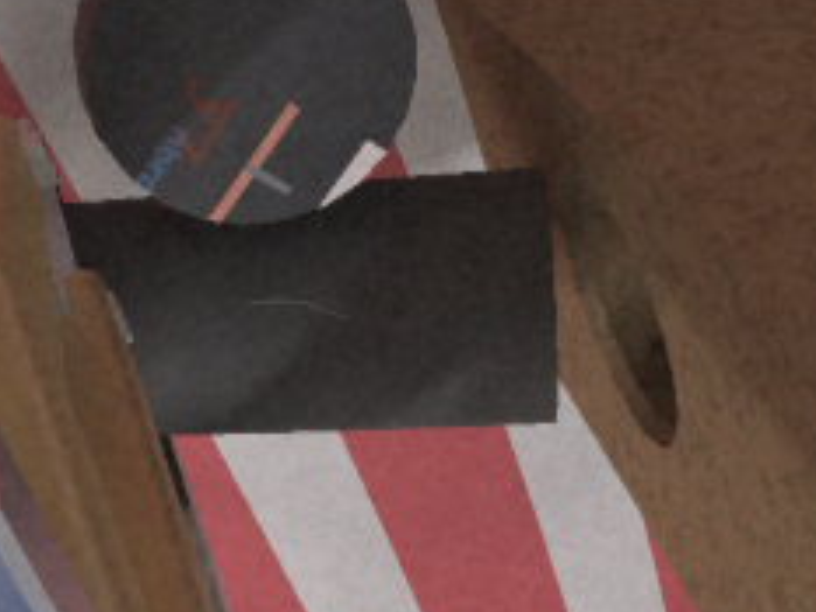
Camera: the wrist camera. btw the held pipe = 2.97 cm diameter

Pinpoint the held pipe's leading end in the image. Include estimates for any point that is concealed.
(550, 294)

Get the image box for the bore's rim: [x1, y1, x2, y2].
[564, 186, 669, 431]

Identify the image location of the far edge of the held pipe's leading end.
(547, 303)

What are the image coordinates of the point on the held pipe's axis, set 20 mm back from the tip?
(383, 304)

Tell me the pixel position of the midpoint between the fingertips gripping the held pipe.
(69, 301)

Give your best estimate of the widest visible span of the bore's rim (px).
259

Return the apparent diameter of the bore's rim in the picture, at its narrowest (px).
58

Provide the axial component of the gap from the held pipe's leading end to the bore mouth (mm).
6.4

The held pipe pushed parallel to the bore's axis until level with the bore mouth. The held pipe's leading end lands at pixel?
(599, 275)

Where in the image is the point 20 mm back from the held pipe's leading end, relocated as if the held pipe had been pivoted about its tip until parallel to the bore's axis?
(393, 356)

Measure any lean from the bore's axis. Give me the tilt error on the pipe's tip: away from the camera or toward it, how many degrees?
Toward the camera, 8°

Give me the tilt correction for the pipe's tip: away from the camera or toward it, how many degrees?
Away from the camera, 8°

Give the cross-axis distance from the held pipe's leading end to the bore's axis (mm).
4.7
